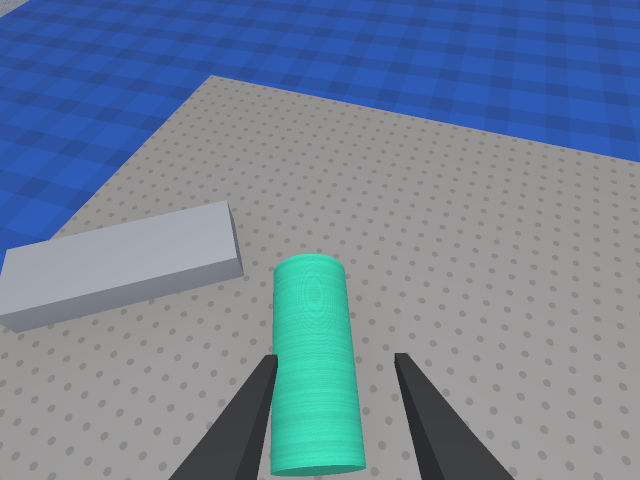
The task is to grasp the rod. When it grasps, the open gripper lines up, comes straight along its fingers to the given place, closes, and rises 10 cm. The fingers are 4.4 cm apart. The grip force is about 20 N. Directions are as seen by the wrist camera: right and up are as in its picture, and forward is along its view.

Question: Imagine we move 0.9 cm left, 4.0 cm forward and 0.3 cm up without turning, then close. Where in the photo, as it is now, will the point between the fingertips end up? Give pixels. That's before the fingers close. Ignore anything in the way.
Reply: (312, 327)

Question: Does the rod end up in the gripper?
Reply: Yes

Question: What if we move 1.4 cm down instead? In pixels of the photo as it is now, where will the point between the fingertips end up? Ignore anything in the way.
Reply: (335, 396)

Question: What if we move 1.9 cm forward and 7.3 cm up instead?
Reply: (333, 173)

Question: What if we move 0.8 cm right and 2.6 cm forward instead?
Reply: (352, 341)

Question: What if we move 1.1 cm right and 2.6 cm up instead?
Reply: (363, 291)

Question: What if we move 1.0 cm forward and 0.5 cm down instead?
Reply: (334, 363)

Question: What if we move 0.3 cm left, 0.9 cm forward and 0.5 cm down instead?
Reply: (327, 363)

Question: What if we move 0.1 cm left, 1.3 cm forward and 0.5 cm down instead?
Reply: (331, 360)
